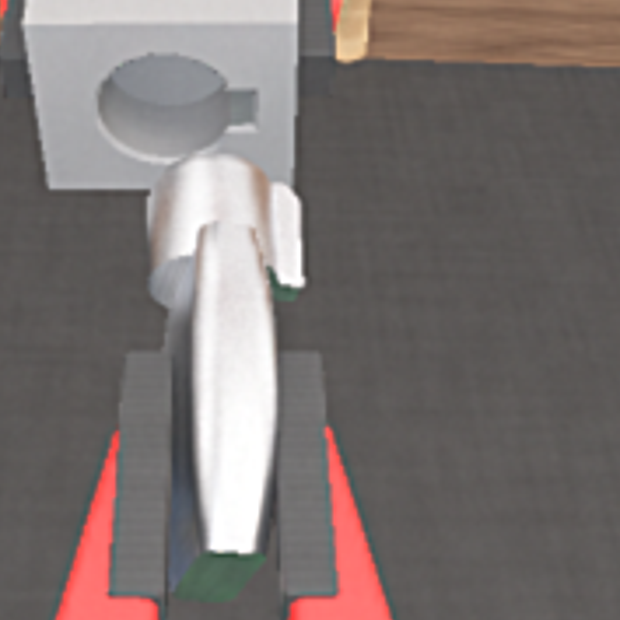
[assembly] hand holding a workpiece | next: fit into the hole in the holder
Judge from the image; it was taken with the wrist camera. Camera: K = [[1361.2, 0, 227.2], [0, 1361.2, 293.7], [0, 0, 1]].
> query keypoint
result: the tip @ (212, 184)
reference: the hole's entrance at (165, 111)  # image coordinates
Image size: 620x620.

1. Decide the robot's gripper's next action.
Swing the workpiece's tail end 11° toward the camera, pivoting on its tip. Roll it 14° counterclockwise, as seen from its tail end. Move the workpiece 6 mm left. Then push it straight in.
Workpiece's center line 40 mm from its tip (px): (216, 512)
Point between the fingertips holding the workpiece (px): (222, 374)
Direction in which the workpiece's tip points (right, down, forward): [-0.01, -0.87, 0.49]
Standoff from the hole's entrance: 13 mm
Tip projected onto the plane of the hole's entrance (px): (214, 110)
